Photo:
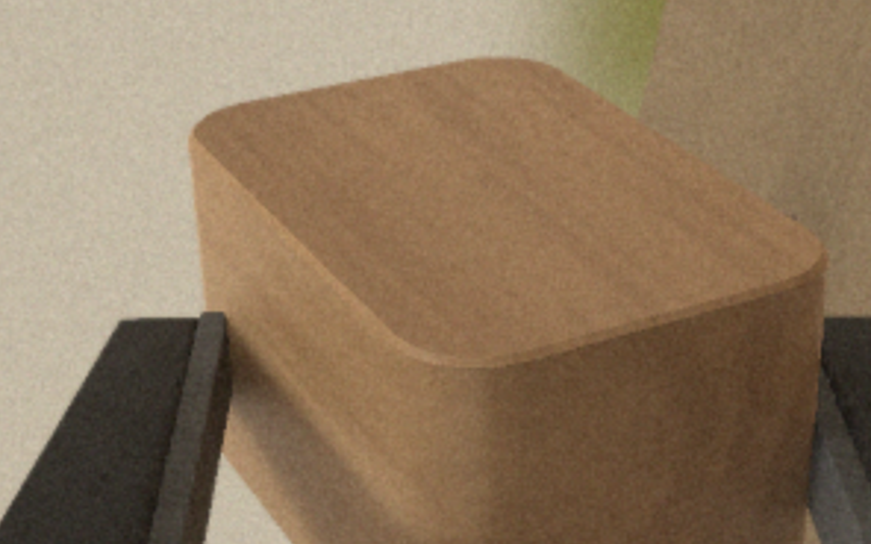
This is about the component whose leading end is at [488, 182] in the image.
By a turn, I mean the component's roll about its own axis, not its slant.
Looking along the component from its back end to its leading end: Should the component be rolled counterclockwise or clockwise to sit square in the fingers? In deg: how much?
Counterclockwise, 26°

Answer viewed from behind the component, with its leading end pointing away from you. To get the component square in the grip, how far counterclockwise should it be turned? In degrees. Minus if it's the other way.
26

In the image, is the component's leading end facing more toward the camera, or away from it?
Toward

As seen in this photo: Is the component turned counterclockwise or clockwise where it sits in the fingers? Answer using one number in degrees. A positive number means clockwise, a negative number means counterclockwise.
-26

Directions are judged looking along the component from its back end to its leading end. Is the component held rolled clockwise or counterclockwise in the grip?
Clockwise
